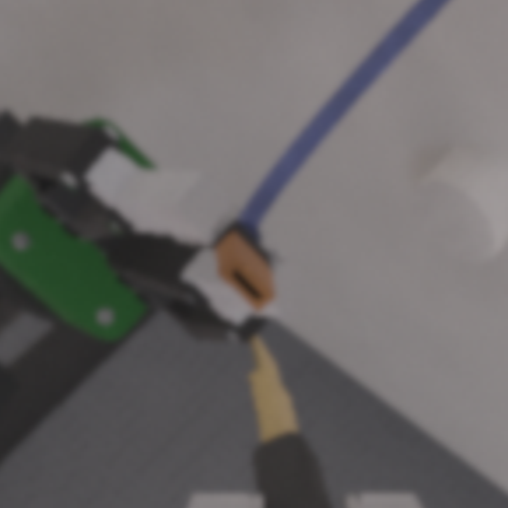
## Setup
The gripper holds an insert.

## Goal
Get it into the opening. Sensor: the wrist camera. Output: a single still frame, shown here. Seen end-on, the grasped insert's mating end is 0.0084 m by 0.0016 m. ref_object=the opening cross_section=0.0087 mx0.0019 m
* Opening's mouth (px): [246, 285]
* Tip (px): [262, 351]
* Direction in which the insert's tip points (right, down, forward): [-0.12, -0.68, 0.72]
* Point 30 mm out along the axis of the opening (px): [253, 356]
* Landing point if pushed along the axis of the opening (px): [259, 323]

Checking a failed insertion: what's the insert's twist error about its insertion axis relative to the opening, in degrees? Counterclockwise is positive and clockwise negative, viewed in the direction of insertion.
-14°

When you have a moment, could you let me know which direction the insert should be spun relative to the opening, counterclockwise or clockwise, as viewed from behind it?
Counterclockwise

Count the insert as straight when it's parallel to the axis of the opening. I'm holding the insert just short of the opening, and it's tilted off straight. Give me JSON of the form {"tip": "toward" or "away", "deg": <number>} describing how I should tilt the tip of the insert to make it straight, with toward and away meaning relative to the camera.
{"tip": "away", "deg": 9}

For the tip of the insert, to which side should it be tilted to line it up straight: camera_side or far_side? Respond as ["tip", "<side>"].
["tip", "far_side"]

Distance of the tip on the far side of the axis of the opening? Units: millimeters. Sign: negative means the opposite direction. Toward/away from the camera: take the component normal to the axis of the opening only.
8

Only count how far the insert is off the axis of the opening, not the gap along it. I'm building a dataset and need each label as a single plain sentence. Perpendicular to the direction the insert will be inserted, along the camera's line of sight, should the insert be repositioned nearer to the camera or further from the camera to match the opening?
It should be repositioned nearer to the camera.

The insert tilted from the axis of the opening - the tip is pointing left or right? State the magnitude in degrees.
4 degrees left
